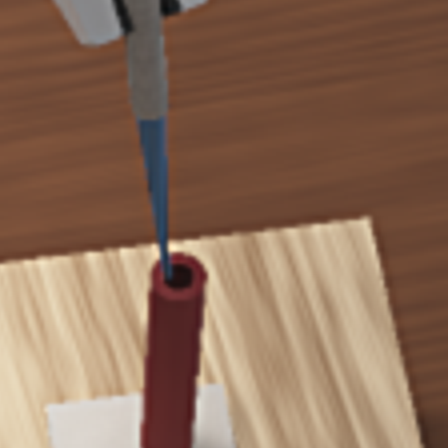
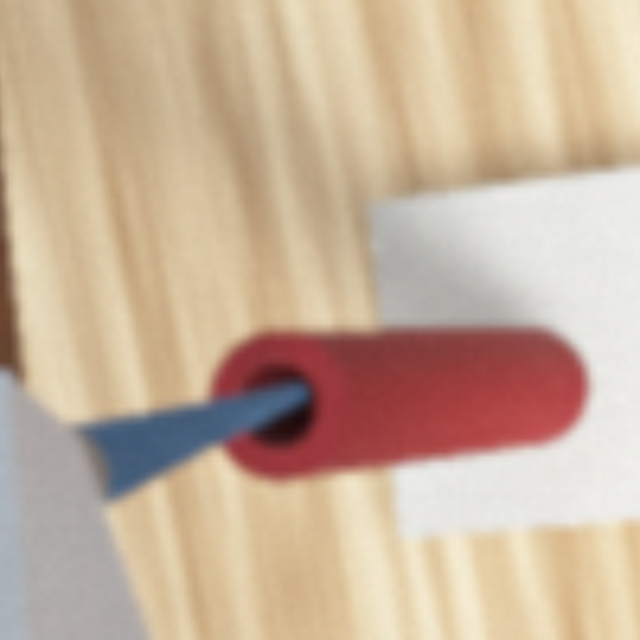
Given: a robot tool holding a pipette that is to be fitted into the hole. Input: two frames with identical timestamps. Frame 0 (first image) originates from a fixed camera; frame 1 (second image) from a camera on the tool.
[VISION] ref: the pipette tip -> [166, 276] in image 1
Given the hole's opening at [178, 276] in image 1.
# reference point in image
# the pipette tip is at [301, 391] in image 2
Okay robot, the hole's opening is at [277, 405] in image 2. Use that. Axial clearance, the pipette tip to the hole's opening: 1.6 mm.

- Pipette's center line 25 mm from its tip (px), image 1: [158, 189]
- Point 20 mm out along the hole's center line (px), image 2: [157, 414]
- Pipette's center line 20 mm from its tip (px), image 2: [210, 423]
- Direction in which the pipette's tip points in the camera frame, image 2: [0.30, -0.15, 0.94]
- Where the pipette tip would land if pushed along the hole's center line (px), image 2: [309, 391]
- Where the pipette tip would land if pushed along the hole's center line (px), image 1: [166, 281]

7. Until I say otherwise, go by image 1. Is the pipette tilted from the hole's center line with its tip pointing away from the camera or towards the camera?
Towards

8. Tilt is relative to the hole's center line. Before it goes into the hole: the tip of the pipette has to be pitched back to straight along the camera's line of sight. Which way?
Away from the lens

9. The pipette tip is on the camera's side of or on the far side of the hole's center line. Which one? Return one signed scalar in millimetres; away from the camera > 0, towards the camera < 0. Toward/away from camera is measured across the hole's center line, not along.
-1.3

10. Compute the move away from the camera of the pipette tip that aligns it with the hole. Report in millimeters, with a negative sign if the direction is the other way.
1.3

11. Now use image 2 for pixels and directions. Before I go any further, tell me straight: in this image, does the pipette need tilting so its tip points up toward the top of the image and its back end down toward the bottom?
No

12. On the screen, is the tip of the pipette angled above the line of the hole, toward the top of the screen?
Yes
